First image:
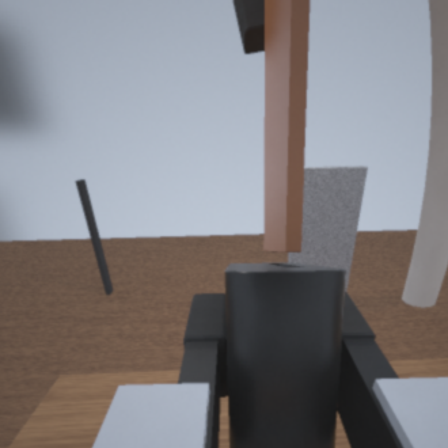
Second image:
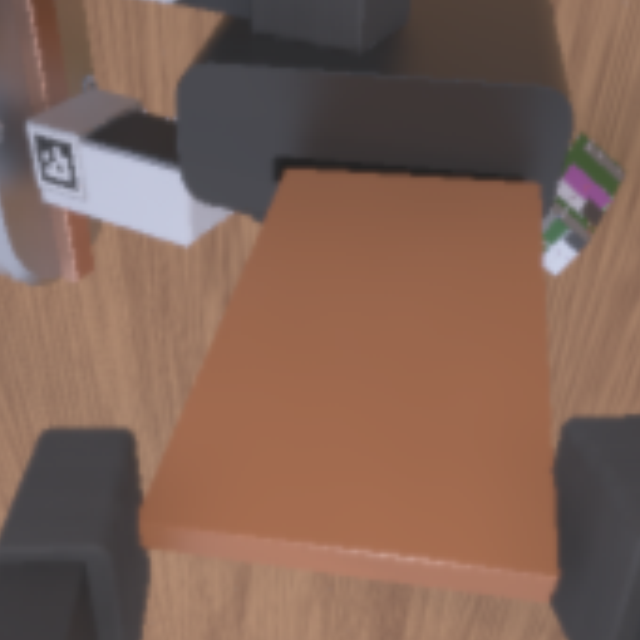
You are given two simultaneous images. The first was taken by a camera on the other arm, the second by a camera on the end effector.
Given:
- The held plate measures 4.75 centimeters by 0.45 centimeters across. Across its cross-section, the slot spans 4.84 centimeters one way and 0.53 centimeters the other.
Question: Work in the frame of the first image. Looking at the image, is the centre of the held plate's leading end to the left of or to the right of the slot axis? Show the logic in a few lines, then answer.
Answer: Tip at (278, 251), slot at (281, 264)
Gap along the axis ≈ 4.5 mm
Pushed straight in, it lands at (278, 264)
Its miss has a component of 3.2 px to the left
Scale that way ≈ 2.86 px/mm
Offset = 3.2 / 2.86 = 1.1 mm
=> Left

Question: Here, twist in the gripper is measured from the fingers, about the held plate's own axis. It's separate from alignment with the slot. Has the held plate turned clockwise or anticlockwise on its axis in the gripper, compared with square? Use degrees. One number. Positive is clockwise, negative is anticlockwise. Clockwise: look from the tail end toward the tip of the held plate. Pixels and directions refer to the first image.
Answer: -1

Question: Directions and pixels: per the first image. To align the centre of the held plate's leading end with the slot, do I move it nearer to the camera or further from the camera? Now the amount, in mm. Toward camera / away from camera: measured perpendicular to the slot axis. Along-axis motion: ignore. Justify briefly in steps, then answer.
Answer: The first image: tip at (278, 251), slot at (281, 264)
The second image: tip at (409, 187), slot at (395, 179)
Let g be the gap along the axis, d the offset away from the first image's camera, and s the offset to the right in the first image
s ≈ -1.1 mm
In the first image it looks 4.6 mm out along the axis: 1.0 g + 0.03 d = 4.6
In the second image it looks 2.8 mm across the axis (right is positive): 0.99 d - 0.11 s = 2.8
Solving: g = 4.5 mm, d = 2.7 mm
=> 2.7 mm nearer
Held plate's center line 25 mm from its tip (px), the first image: (279, 174)
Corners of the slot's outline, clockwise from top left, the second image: (273, 155), (525, 176), (518, 203), (273, 182)
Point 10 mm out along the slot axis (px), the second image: (392, 202)
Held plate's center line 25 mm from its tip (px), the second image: (397, 251)
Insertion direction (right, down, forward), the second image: [0.17, -0.71, 0.68]
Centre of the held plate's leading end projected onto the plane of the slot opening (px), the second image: (410, 176)

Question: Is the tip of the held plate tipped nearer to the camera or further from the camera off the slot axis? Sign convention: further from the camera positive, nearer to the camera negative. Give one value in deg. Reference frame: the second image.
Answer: 0
